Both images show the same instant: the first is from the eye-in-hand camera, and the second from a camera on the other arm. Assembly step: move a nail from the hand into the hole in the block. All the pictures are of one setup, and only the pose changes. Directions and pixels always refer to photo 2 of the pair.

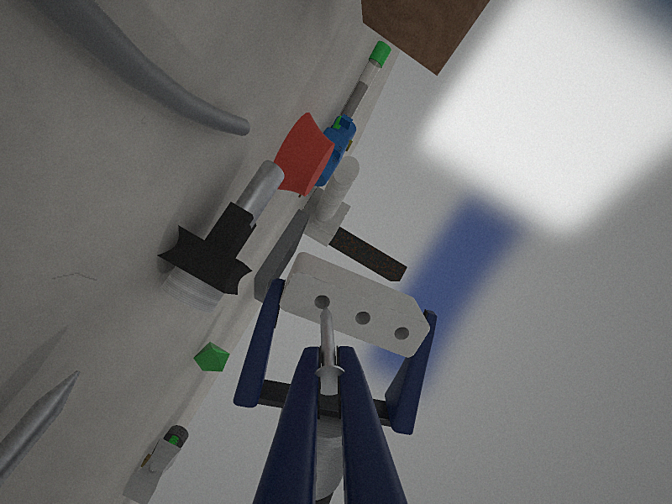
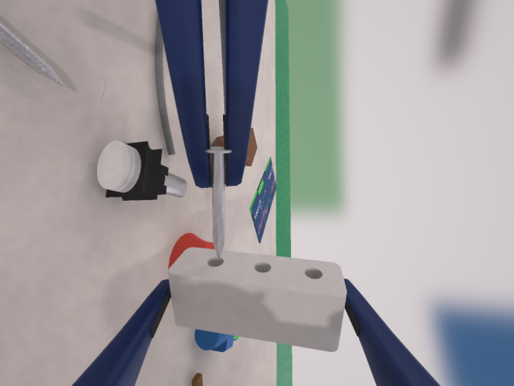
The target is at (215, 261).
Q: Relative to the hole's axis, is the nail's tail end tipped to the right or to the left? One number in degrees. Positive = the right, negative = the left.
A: 2
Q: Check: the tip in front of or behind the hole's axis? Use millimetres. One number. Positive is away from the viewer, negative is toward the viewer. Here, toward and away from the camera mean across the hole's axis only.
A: -1
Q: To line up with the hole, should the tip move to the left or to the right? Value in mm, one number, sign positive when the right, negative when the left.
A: -2
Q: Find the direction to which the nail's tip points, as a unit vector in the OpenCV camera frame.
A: [-0.04, 0.95, 0.31]

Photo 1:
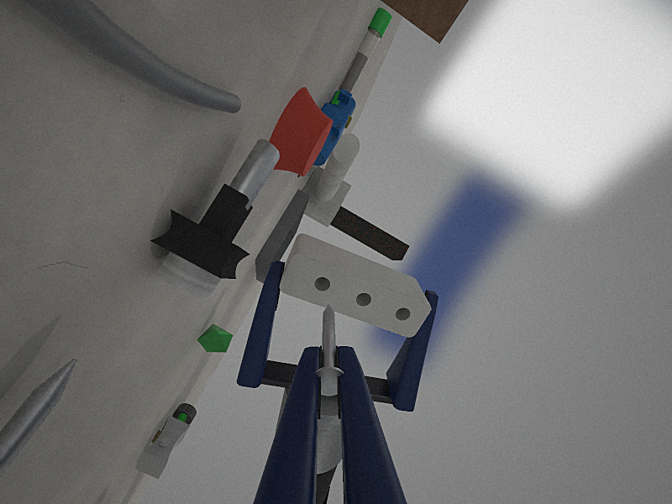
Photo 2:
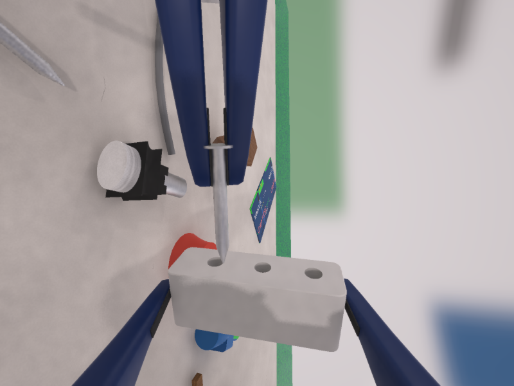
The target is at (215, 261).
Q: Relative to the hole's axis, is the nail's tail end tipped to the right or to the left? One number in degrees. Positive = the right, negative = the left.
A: 0
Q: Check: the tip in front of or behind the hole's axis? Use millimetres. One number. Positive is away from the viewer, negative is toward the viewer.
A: -9
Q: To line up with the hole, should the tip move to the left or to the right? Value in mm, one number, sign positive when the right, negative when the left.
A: -4
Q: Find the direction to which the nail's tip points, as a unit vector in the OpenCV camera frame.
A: [0.00, 0.96, 0.29]
